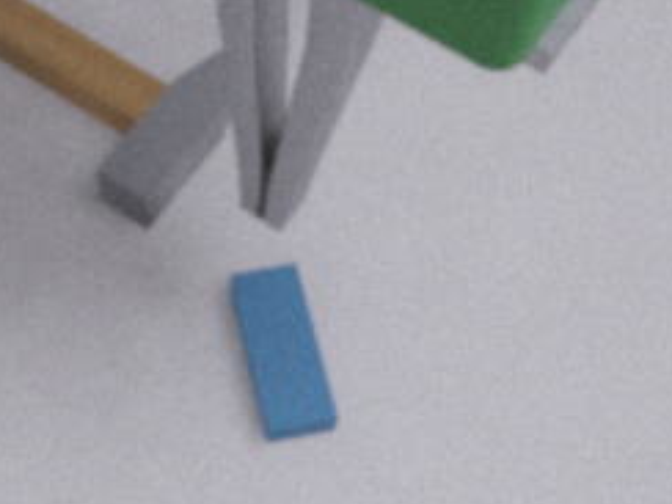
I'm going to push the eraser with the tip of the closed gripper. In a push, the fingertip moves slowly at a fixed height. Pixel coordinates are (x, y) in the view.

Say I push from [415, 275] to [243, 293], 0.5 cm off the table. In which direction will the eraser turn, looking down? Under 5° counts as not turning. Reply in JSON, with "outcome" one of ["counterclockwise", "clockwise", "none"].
{"outcome": "counterclockwise"}
